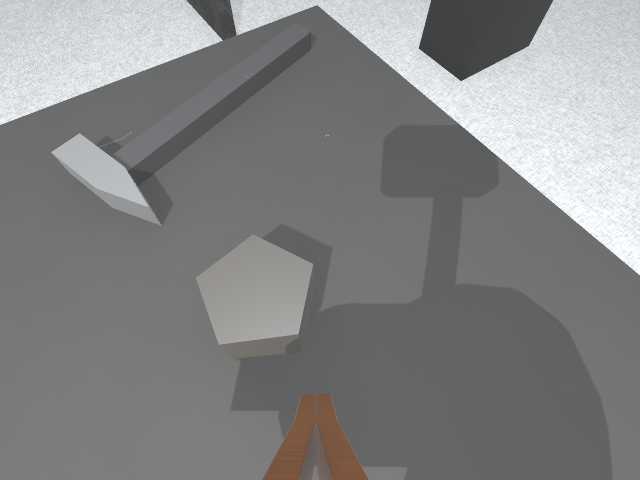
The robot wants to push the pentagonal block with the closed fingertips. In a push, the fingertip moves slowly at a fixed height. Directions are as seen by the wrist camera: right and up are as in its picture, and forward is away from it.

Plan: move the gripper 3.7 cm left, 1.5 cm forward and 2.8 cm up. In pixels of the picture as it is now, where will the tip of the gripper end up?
(241, 342)

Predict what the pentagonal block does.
It slides, and turns clockwise by about 20° (seen from above).

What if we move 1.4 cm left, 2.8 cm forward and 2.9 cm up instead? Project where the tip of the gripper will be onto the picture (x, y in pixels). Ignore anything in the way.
(290, 333)

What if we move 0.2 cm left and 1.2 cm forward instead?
(312, 401)
